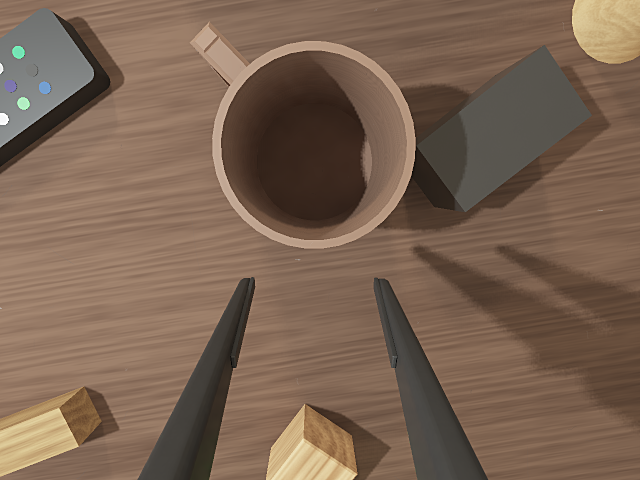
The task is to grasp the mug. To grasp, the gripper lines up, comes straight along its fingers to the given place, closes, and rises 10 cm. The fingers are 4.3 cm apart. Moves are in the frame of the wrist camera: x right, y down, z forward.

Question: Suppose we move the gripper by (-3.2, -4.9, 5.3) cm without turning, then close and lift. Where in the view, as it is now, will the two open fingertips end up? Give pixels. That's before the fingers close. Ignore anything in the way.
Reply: (206, 171) and (293, 172)

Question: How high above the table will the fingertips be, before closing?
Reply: 6.6 cm

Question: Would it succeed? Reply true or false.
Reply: true
